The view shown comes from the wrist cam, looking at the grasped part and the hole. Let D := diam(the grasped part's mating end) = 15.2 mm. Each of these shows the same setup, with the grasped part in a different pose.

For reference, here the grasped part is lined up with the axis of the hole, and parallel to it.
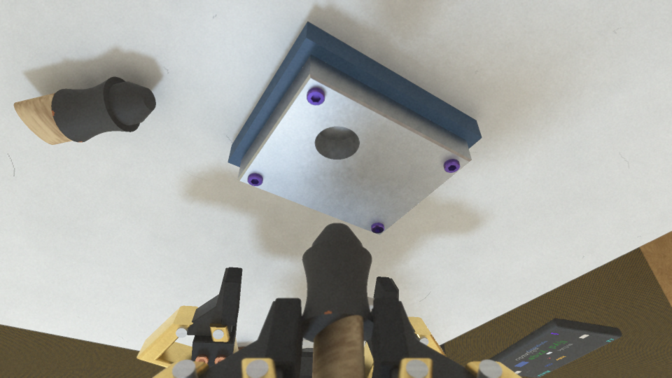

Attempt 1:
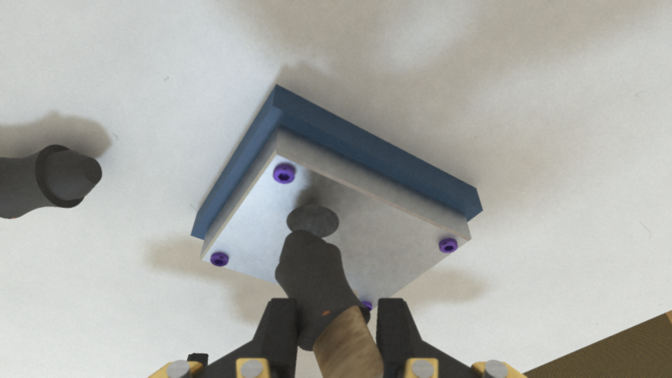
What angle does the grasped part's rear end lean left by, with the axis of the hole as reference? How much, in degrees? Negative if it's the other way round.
-21.3
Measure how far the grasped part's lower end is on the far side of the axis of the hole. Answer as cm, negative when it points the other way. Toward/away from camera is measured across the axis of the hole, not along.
+0.2
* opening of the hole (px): [312, 222]
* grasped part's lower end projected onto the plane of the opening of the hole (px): [298, 226]

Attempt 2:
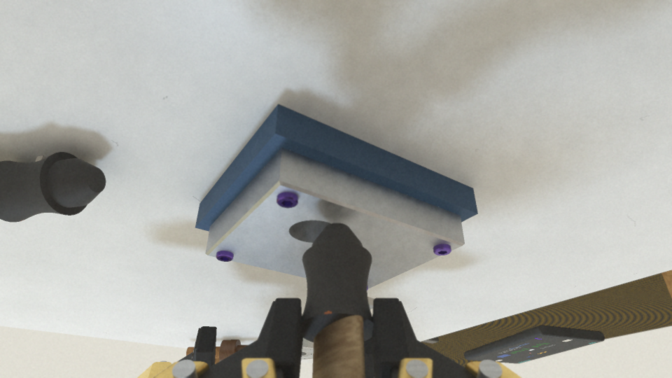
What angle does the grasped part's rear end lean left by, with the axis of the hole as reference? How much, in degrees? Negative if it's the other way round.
+0.1
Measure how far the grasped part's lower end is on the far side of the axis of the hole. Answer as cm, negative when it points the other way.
-0.7
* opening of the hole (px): [314, 232]
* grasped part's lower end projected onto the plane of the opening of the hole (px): [337, 222]

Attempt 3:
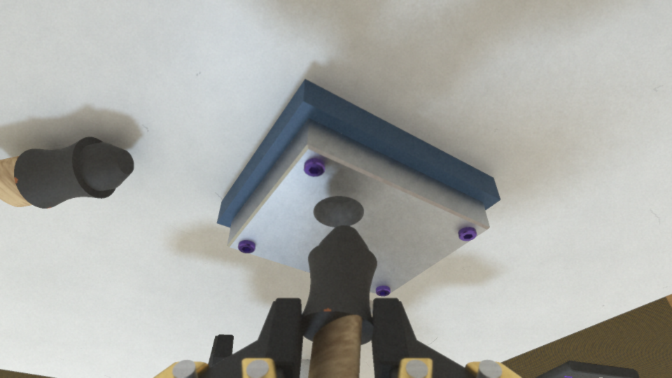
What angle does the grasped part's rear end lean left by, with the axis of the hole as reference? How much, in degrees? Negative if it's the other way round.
+4.7
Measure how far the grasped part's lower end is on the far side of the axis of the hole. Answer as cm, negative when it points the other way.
0.0
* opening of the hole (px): [338, 212]
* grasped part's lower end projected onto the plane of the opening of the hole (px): [344, 211]

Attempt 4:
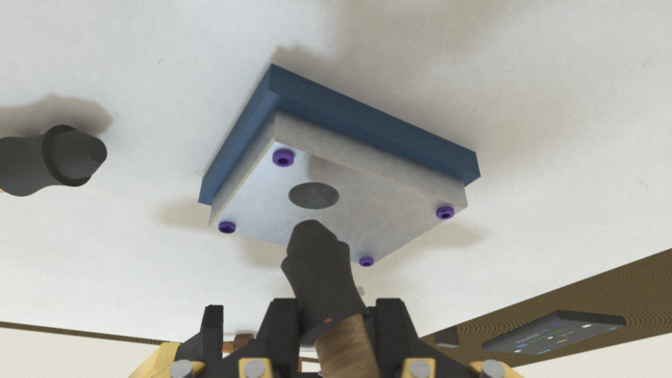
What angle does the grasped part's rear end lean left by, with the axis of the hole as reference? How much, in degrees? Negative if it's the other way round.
-16.2
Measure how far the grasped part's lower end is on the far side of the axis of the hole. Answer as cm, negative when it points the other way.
-0.4
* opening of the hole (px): [313, 196]
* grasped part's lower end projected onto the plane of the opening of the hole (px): [307, 189]

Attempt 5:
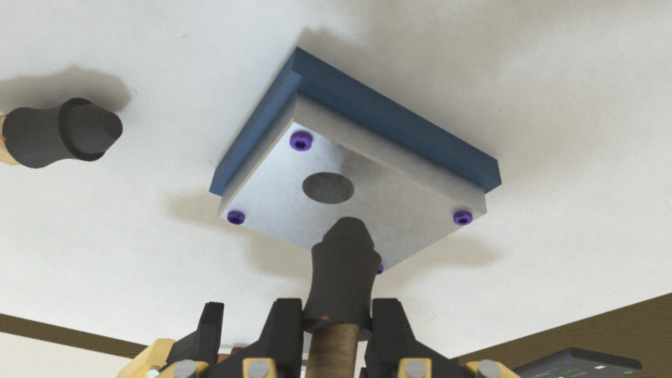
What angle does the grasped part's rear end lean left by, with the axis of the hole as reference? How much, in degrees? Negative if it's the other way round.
+4.4
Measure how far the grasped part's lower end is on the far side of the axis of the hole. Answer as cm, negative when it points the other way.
+0.1
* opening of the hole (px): [328, 188]
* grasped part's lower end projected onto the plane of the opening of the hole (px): [353, 193]

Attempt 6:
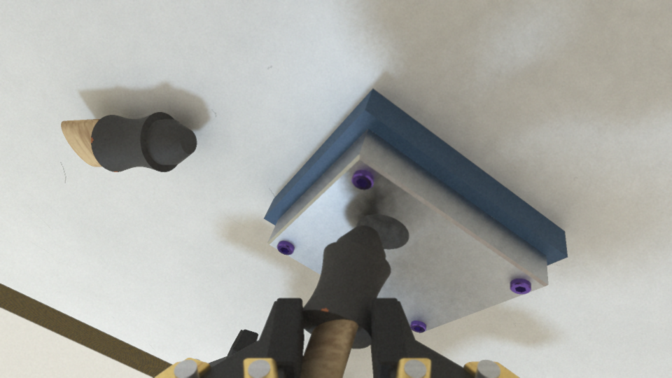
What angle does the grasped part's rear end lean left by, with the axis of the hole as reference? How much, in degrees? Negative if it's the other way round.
+2.6
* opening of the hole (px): [382, 232]
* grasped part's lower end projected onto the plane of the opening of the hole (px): [367, 229]

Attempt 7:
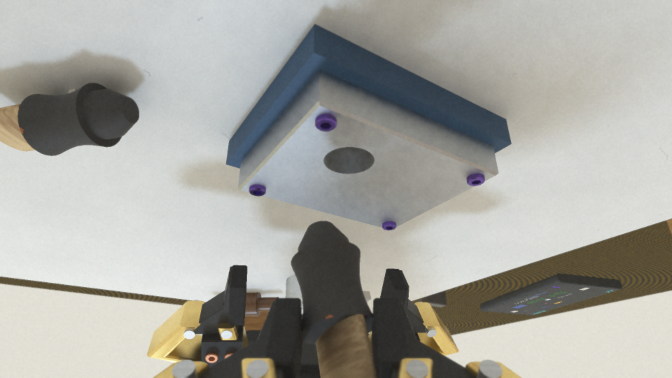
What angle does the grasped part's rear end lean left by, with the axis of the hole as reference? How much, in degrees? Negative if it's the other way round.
-9.8
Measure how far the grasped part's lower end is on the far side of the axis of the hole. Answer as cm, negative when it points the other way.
+0.2
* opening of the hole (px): [348, 161]
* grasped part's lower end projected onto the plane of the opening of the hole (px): [321, 164]
